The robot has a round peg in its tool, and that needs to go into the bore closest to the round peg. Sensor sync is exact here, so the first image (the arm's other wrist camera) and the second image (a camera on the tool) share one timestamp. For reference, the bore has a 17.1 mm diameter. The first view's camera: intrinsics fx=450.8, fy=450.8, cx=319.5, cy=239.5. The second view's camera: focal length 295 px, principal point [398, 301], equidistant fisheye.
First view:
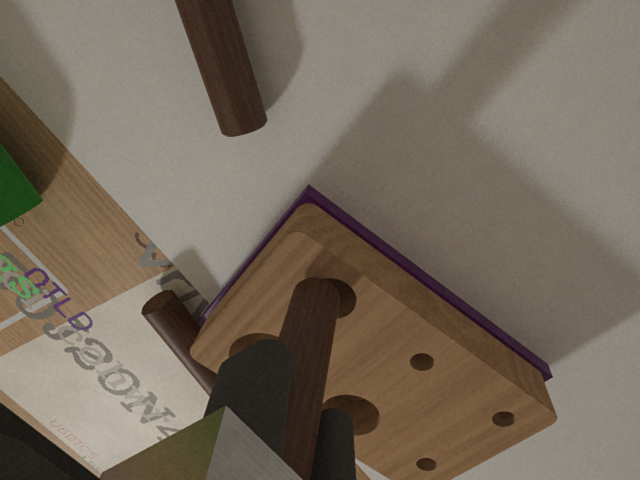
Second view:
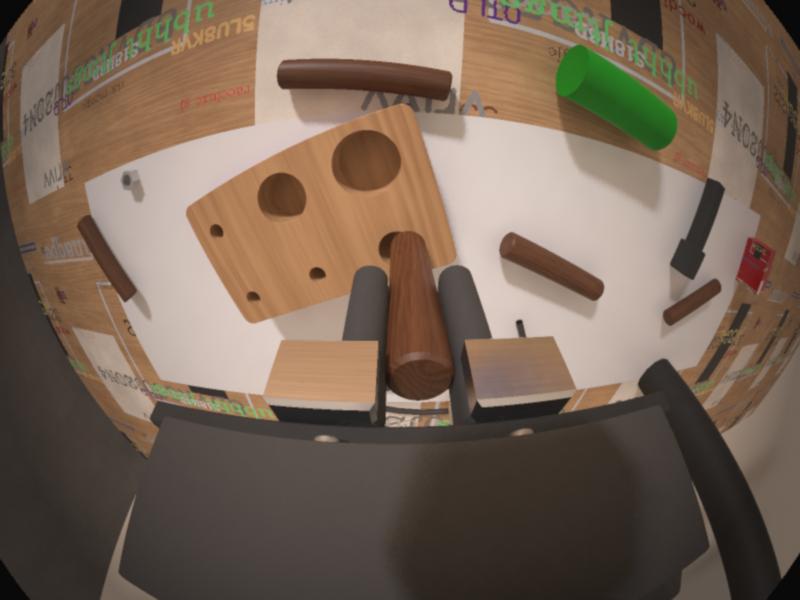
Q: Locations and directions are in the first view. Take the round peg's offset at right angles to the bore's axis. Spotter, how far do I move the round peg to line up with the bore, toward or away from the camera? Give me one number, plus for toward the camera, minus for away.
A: -2 mm
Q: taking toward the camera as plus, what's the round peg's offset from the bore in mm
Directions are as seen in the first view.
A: +2 mm
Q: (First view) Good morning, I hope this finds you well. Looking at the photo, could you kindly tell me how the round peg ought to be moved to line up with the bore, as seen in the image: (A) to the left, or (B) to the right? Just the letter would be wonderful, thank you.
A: B
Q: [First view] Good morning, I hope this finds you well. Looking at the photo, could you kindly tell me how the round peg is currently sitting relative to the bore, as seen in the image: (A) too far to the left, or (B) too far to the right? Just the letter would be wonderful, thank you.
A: A
